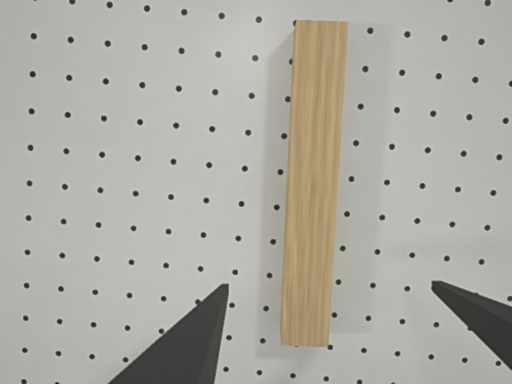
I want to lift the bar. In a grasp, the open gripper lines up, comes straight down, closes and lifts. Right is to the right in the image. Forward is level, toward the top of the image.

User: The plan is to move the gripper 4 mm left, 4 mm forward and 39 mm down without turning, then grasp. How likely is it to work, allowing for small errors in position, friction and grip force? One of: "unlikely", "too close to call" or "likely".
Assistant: likely

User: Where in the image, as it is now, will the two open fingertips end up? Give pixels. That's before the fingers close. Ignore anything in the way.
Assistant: (226, 254) and (390, 251)

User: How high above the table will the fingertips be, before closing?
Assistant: 8 mm
